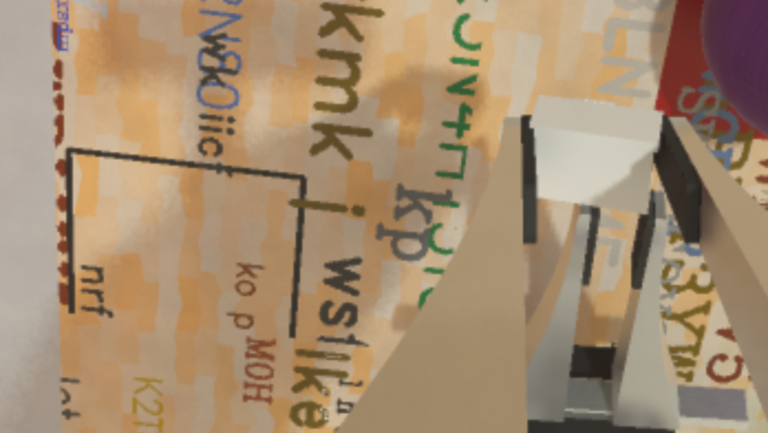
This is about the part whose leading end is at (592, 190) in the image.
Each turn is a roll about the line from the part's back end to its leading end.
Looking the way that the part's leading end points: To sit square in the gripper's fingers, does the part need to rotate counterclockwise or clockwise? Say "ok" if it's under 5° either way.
counterclockwise

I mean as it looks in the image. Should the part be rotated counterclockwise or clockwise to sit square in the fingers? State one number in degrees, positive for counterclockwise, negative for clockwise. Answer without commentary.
12

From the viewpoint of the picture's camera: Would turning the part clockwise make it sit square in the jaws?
no
